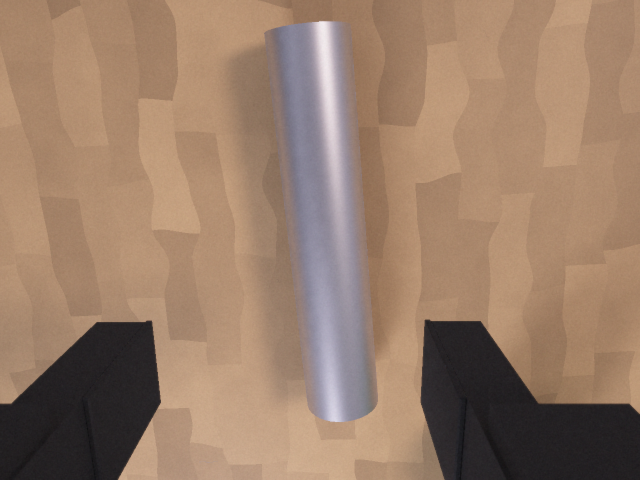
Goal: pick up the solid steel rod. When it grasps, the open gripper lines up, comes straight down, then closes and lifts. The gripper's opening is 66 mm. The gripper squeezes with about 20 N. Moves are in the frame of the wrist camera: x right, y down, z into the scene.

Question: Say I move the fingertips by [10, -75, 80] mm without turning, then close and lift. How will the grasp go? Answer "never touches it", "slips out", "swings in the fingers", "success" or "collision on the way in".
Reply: swings in the fingers

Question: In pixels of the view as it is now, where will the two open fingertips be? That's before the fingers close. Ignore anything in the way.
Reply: [244, 132] and [405, 131]

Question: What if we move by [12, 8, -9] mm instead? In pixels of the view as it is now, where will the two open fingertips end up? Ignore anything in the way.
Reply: [197, 406] and [484, 406]

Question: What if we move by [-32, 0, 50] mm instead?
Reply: [112, 326] and [300, 326]

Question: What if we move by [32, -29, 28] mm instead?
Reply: [290, 246] and [507, 244]

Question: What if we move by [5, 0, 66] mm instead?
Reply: [226, 319] and [399, 318]

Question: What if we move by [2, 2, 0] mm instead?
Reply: [164, 370] and [430, 370]

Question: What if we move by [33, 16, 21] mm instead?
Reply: [293, 398] and [520, 398]
